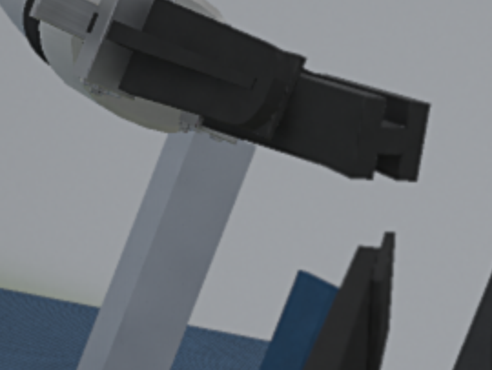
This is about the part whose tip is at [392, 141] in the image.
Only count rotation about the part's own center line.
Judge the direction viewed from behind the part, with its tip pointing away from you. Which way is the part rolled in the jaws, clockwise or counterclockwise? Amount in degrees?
18° clockwise

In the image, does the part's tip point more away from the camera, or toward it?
toward

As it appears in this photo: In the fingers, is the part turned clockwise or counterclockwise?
counterclockwise

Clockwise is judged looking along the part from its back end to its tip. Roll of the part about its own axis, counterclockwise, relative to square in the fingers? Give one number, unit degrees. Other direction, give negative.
-18

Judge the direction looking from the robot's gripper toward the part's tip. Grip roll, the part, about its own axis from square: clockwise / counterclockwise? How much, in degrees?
18° clockwise
